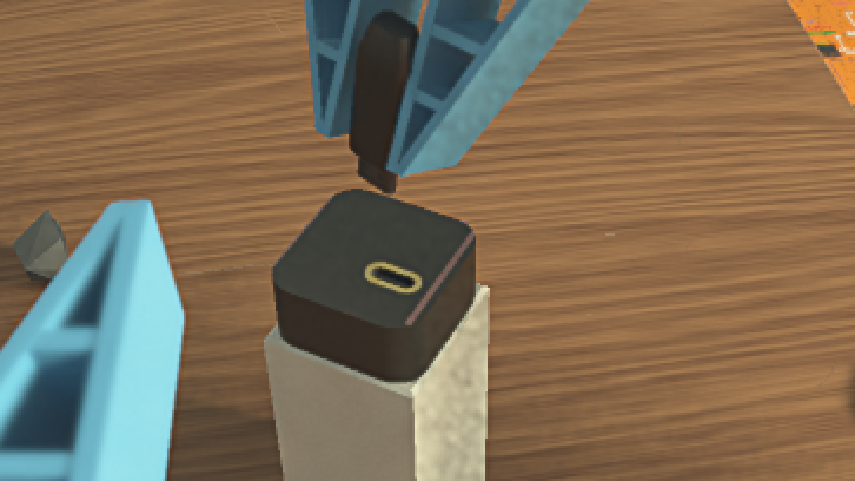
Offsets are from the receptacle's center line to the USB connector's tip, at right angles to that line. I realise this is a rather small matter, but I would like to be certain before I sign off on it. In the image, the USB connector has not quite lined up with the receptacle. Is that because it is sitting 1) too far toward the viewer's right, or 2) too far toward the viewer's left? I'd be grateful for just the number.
2
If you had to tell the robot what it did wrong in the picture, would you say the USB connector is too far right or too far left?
I'd say it's too far left.
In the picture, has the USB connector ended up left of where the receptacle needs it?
Yes
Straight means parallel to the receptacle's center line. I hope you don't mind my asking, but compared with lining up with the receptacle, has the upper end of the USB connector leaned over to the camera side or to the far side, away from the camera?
Camera side
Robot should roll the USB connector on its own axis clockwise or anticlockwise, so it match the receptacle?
anticlockwise
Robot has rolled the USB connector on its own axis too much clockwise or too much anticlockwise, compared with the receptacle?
clockwise
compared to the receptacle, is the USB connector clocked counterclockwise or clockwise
clockwise
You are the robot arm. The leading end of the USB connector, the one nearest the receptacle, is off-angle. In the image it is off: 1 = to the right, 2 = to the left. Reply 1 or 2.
2
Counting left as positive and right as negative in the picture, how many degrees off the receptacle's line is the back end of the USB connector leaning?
-7°
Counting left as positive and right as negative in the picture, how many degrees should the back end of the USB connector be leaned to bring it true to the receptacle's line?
7°
